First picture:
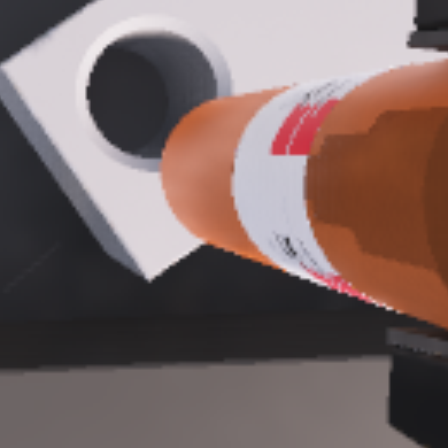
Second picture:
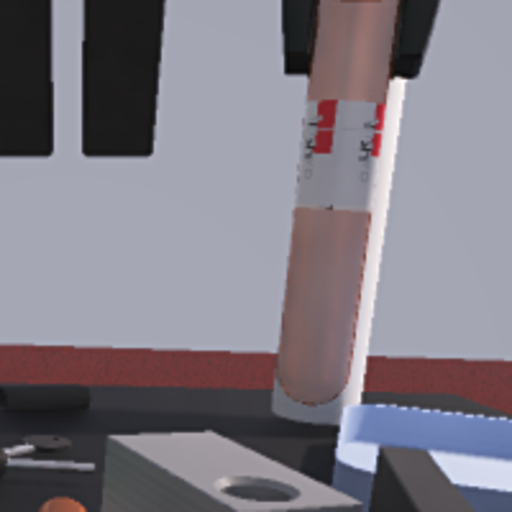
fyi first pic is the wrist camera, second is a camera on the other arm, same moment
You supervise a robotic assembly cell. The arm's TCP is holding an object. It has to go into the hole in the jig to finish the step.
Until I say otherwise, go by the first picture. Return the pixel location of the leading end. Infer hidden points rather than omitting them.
(222, 171)
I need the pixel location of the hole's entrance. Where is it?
(154, 93)
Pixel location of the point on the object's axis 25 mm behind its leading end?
(265, 174)
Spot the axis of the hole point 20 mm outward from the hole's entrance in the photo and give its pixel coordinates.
(176, 88)
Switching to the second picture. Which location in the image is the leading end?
(309, 404)
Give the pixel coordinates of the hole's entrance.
(256, 488)
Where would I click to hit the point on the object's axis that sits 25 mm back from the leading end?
(320, 315)
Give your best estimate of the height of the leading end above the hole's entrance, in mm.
25.1
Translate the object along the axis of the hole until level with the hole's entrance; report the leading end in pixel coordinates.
(298, 488)
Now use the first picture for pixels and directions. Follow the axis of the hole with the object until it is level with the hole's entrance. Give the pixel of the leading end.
(189, 167)
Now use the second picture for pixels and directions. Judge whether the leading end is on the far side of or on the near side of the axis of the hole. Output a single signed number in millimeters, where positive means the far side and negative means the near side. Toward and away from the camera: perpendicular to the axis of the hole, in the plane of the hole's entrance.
+5.7
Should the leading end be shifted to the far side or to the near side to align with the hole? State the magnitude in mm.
5.7 mm to the near side
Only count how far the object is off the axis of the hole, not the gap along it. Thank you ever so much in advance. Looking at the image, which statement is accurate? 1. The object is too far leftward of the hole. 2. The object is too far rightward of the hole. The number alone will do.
2
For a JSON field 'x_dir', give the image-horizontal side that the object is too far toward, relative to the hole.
right
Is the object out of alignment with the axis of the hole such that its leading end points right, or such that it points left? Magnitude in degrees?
0 degrees
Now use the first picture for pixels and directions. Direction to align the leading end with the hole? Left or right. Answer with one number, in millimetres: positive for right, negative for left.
-5.3
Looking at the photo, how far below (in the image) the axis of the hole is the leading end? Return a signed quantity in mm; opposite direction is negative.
+11.7
